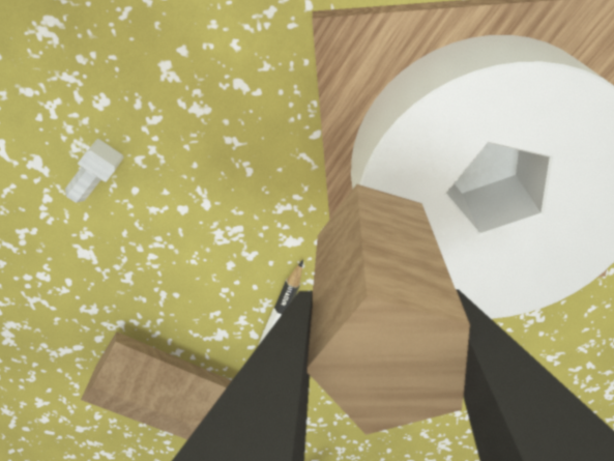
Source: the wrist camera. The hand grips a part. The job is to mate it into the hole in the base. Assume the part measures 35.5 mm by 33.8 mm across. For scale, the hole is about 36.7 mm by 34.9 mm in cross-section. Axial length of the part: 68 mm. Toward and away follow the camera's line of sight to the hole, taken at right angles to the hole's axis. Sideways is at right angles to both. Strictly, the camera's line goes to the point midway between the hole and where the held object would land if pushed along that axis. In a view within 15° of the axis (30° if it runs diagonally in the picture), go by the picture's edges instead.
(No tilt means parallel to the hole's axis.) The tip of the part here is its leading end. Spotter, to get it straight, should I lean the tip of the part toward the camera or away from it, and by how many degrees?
Toward the camera, 9.9°

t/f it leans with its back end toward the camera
true

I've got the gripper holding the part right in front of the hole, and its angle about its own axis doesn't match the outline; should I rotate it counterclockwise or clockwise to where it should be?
Rotate it 3.2° counterclockwise.

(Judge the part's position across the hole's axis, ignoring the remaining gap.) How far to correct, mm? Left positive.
-44.9 mm

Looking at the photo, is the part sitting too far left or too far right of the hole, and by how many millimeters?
Too far left, 44.9 mm

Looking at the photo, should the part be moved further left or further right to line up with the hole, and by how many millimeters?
Further right, 44.9 mm
